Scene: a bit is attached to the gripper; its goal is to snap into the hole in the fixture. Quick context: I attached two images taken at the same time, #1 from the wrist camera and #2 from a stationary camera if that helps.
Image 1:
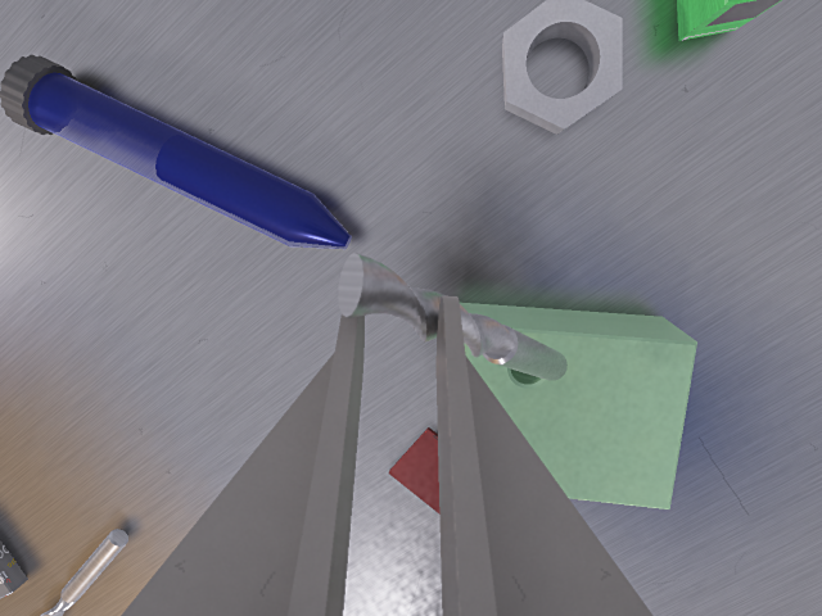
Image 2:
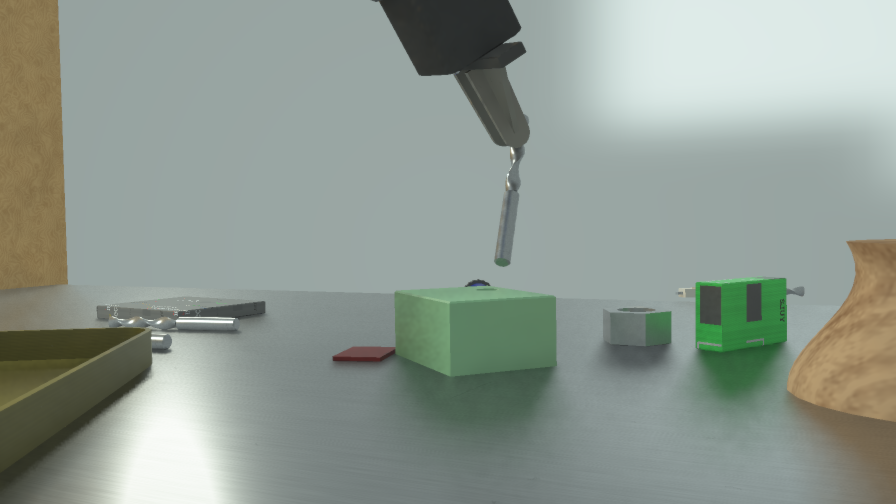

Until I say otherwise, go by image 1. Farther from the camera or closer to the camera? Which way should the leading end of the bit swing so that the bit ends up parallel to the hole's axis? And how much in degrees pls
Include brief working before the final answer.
Leading end at (552, 365)
50 mm back along its center line: (480, 336)
If it were straight, that would be at (586, 454)
The difference has a component of 124.6 px closer to the camera
At about 5.24 px/mm, that's 124.6 / 5.24 = 23.8 mm
Its back end leans asin(23.8 / 50) = 28° that way, so its leading end points farther from the camera
Answer: 28° closer
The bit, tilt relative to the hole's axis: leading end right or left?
Right
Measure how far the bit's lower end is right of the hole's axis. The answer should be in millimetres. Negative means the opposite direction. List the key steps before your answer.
Leading end at (552, 365), hole at (528, 369)
Gap along the axis ≈ 12.8 mm
Pushed straight in, it lands at (547, 351)
Its miss has a component of 23.6 px right
Scale that way ≈ 3.52 px/mm
Offset = 23.6 / 3.52 = 6.7 mm
Answer: 6.7
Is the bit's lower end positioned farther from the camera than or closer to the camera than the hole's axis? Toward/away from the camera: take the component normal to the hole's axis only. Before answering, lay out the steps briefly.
Image 1: leading end at (552, 365), hole at (528, 369)
Image 2: leading end at (501, 263), hole at (487, 289)
Let g be the gap along the axis, d the offset away from image 1's camera, and s the offset to the right in image 1
s ≈ 6.7 mm
In image 1 it looks 0.4 mm out along the axis: 0.32 g + 0.94 d - 0.06 s = 0.4
In image 2 it looks 12.6 mm out along the axis: 1.0 g - 0.06 d - 0.06 s = 12.6
Solving: g = 12.8 mm, d = -3.5 mm
Answer: Closer
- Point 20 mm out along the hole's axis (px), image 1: (533, 394)
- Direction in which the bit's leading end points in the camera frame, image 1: [0.49, 0.20, 0.85]
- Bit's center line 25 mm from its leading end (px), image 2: (508, 220)
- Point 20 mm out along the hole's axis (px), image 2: (486, 249)
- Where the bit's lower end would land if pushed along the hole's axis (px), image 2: (502, 289)
